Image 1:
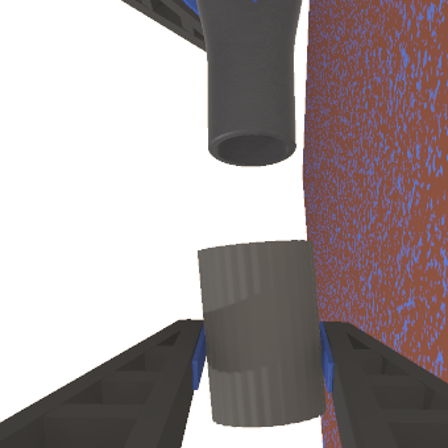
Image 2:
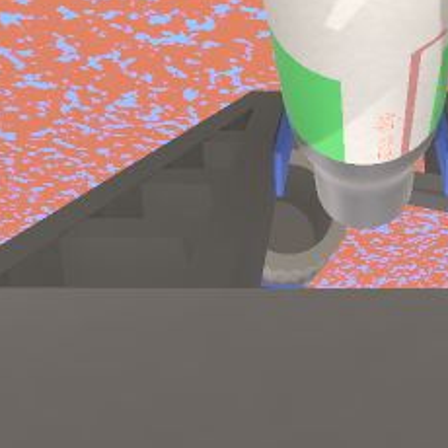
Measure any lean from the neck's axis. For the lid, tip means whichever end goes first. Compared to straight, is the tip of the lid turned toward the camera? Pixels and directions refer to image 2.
Yes
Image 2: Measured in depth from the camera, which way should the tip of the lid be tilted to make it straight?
Away from the camera
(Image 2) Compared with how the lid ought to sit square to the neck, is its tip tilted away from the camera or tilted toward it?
Toward it
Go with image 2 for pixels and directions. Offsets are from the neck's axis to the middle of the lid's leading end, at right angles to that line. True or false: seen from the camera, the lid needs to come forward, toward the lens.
True
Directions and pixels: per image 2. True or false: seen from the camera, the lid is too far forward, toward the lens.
False
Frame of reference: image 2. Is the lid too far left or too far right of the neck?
left
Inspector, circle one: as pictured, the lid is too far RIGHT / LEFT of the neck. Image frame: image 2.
Left
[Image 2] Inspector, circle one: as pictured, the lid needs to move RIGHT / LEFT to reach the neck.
Right
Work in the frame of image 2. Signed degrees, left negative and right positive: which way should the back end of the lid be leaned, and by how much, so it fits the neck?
+9°
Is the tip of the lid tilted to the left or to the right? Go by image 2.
The tip is tilted to the right.
